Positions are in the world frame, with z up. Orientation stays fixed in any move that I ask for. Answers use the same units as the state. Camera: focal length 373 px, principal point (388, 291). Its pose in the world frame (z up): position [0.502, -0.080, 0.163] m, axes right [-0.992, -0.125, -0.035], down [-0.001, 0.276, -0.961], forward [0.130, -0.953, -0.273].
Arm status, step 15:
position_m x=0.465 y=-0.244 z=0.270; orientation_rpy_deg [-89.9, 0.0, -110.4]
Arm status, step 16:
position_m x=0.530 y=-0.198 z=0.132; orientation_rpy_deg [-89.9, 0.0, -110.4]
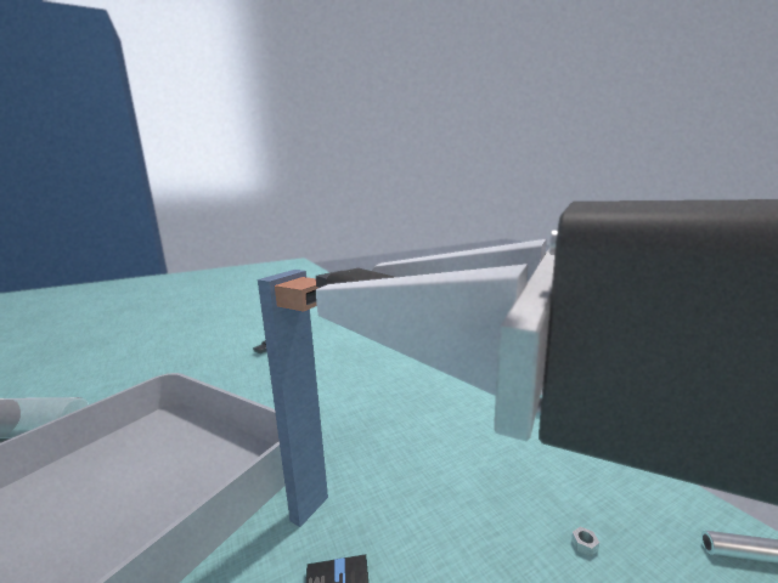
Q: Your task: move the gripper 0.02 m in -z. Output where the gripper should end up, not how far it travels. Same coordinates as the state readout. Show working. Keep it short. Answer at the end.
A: Now at x=0.530 y=-0.198 z=0.132
Move by x=0.000 y=0.000 z=-0.020
x: 0.530 + 0.000 = 0.530
y: -0.198 + 0.000 = -0.198
z: 0.132 - 0.020 = 0.112
Final answer: x=0.530 y=-0.198 z=0.112

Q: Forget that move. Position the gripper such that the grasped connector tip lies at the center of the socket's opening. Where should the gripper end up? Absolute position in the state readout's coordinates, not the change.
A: x=0.538 y=-0.205 z=0.123

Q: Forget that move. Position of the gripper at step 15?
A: x=0.465 y=-0.244 z=0.270

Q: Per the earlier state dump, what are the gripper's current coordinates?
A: x=0.530 y=-0.198 z=0.132
